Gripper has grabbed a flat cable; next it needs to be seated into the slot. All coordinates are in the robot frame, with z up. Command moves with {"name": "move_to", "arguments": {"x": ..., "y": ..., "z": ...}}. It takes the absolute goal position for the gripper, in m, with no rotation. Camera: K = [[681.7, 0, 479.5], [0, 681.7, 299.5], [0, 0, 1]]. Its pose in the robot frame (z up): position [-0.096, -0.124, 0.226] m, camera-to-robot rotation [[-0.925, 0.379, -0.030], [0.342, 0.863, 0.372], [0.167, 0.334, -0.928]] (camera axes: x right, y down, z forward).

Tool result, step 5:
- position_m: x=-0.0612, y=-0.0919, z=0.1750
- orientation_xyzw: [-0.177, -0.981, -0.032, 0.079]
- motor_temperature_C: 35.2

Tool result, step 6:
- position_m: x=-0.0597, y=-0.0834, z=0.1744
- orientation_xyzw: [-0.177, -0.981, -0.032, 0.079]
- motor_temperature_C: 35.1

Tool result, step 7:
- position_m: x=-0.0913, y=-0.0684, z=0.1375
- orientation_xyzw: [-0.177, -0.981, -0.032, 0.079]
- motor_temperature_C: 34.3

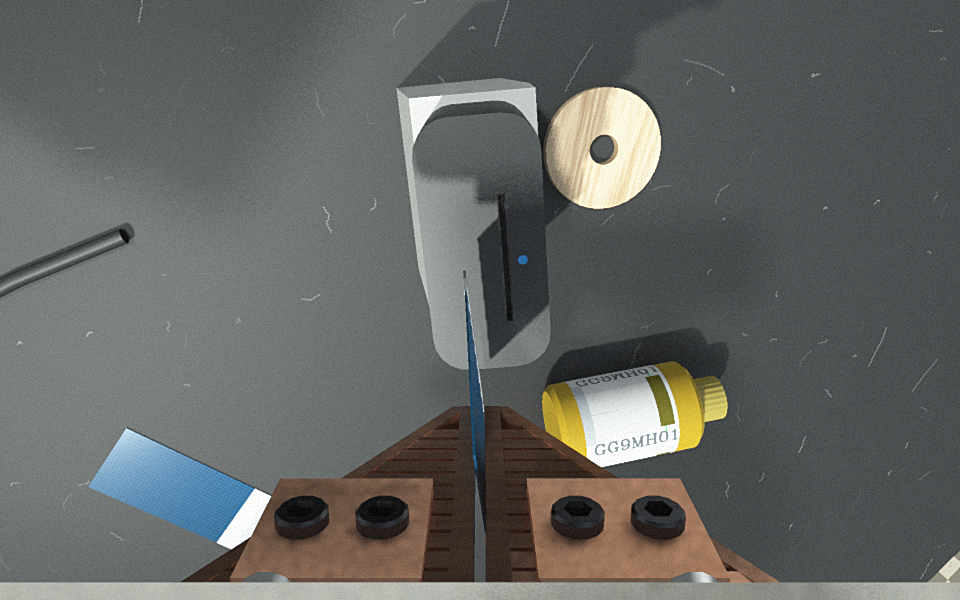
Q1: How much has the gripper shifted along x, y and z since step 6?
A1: x=-0.0316, y=0.0150, z=-0.0369
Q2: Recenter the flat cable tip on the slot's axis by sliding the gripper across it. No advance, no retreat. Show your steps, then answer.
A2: Now at x=-0.0913, y=-0.0684, z=0.1375
Move by x=-0.0109, y=-0.0094, z=0.0013
x: -0.0913 - 0.0109 = -0.1022
y: -0.0684 - 0.0094 = -0.0778
z: 0.1375 + 0.0013 = 0.1388
=> {"name": "move_to", "arguments": {"x": -0.1022, "y": -0.0778, "z": 0.1388}}
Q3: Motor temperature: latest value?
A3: 34.3 C
